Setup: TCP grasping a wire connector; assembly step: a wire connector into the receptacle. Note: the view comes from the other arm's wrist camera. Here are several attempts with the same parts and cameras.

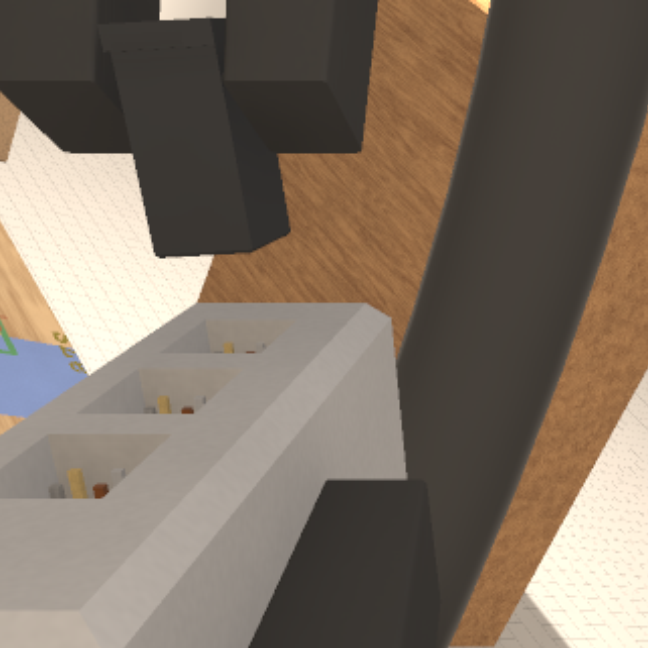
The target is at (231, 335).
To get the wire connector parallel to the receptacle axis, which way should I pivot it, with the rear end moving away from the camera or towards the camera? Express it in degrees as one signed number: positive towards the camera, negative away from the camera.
3
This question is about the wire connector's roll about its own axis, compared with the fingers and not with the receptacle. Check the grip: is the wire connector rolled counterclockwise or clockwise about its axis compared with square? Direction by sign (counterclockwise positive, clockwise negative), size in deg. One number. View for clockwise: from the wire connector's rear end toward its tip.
0
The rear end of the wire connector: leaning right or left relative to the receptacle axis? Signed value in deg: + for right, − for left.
-2
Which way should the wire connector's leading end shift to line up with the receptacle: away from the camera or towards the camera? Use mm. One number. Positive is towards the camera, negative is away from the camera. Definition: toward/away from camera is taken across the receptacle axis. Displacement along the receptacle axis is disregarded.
2
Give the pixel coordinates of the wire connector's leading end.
(226, 246)
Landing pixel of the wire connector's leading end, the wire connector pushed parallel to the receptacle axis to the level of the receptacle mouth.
(239, 329)
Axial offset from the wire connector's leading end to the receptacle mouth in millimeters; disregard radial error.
8 mm

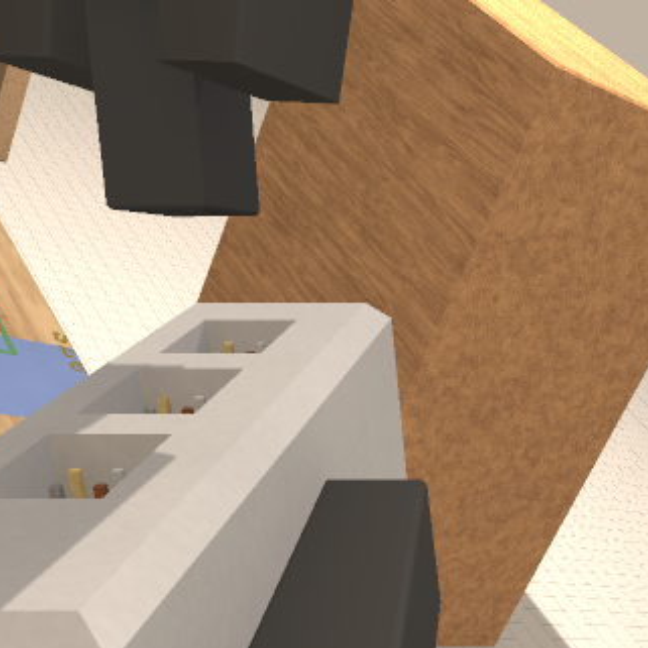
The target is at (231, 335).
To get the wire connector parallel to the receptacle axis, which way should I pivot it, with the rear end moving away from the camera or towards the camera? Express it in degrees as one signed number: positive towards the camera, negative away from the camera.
11
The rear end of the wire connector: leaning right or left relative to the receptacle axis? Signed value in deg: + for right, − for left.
4
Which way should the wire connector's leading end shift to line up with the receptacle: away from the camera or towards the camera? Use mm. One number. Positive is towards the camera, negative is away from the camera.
2
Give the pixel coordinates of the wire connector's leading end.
(187, 213)
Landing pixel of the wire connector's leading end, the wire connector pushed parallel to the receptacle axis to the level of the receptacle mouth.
(207, 332)
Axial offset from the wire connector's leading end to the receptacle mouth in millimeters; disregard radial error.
11 mm

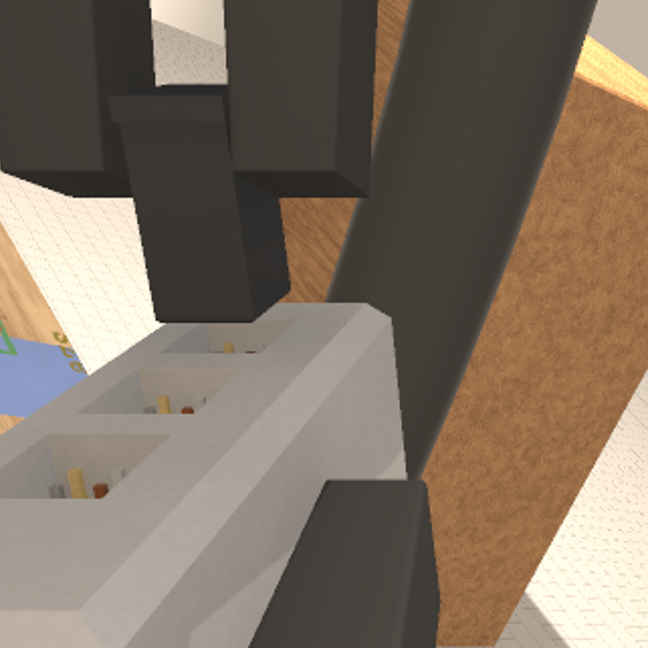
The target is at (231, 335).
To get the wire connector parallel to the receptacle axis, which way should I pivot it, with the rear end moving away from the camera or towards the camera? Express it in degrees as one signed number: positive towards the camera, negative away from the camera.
0
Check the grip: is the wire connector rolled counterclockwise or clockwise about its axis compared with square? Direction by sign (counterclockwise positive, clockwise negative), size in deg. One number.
0
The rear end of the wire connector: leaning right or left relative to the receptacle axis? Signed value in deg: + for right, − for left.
0
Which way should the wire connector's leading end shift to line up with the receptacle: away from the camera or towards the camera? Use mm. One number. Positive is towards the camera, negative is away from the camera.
0
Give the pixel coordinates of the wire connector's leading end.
(227, 307)
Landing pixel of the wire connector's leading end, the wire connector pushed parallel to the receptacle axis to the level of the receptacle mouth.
(231, 335)
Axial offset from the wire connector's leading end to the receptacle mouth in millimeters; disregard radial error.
3 mm

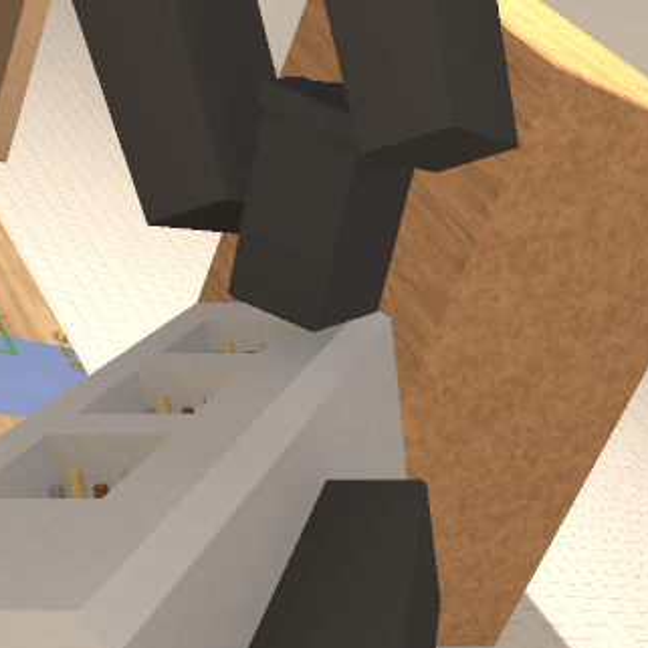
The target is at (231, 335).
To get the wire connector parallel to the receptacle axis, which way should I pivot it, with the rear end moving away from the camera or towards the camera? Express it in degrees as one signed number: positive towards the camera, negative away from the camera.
-6
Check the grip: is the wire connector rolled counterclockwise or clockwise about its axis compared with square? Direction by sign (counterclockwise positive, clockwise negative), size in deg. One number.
3
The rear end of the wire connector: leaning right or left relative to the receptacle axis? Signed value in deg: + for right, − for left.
19
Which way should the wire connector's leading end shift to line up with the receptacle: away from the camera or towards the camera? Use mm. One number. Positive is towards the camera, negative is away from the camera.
-3
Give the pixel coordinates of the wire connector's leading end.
(305, 305)
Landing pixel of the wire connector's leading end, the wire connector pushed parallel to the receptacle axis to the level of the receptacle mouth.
(309, 336)
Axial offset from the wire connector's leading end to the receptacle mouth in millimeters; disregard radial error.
3 mm

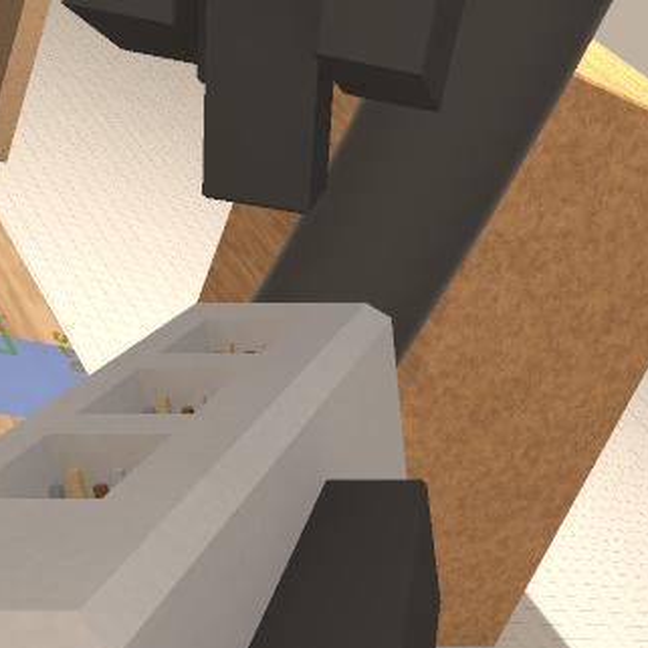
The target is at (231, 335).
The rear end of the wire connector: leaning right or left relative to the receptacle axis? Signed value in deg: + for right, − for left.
10
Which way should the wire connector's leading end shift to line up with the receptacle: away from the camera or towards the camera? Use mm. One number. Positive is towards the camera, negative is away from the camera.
-2
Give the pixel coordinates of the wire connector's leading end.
(267, 194)
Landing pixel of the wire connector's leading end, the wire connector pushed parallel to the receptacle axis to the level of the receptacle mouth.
(286, 335)
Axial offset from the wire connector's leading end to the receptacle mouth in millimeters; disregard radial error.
12 mm
